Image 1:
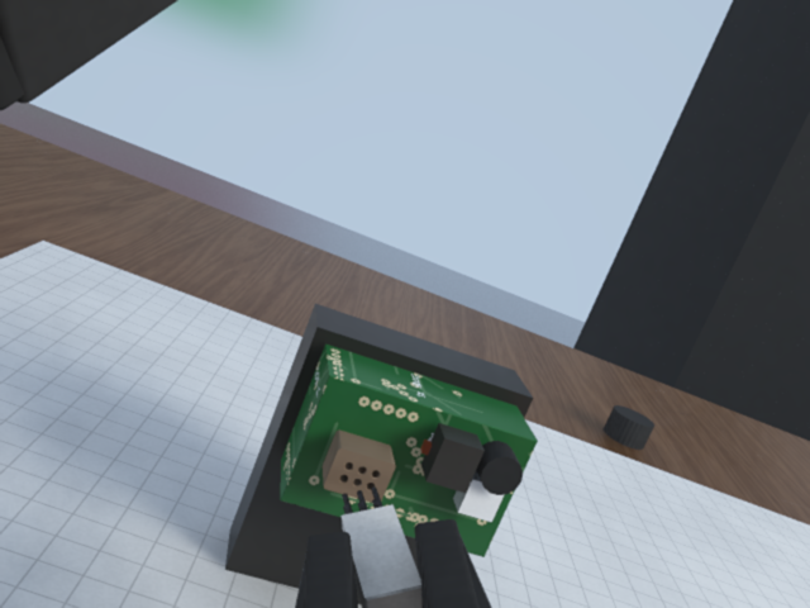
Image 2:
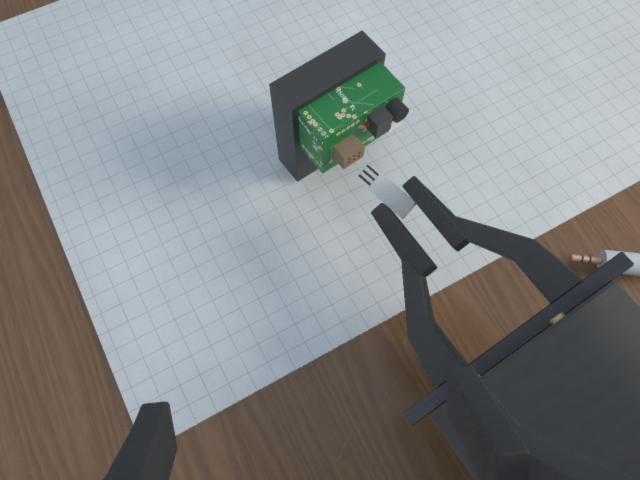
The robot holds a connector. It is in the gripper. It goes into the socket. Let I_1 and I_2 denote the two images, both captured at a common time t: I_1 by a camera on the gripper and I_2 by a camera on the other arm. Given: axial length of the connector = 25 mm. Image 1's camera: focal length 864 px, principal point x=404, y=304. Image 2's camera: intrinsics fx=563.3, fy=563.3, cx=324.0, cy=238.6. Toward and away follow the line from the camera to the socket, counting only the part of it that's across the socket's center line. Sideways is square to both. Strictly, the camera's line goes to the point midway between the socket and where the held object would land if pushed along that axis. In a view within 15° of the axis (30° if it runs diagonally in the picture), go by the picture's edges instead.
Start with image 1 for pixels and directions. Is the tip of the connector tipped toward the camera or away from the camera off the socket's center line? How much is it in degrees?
10 degrees toward

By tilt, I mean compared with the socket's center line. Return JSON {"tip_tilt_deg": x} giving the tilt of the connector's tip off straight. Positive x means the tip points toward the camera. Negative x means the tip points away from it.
{"tip_tilt_deg": 10}

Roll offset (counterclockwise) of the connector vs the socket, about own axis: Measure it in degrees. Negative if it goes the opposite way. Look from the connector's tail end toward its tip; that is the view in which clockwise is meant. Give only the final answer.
26

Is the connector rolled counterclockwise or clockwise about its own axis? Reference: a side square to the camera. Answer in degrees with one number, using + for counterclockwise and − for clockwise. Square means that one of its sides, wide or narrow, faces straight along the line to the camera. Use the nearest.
-10

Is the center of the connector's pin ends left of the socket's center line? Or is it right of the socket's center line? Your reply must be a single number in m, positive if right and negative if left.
-0.0005

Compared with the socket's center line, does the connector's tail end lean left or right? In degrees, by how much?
6 degrees right

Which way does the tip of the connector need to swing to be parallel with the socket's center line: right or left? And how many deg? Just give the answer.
6 degrees right
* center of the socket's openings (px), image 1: x=359, y=476
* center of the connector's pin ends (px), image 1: x=359, y=498
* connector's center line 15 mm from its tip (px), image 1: x=379, y=558
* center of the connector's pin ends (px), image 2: x=363, y=170
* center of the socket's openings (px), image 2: x=353, y=157
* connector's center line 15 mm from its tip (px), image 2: x=390, y=194
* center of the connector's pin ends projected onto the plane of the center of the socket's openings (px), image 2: x=353, y=159
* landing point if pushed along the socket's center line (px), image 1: x=357, y=478

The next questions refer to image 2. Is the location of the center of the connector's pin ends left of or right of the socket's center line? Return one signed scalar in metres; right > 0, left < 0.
-0.0005

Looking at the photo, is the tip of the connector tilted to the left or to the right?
To the left.

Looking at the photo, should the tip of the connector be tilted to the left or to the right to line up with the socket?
To the right.

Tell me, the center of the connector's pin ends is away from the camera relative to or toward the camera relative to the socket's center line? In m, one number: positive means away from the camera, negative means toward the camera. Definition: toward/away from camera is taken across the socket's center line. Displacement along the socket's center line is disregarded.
0.0004
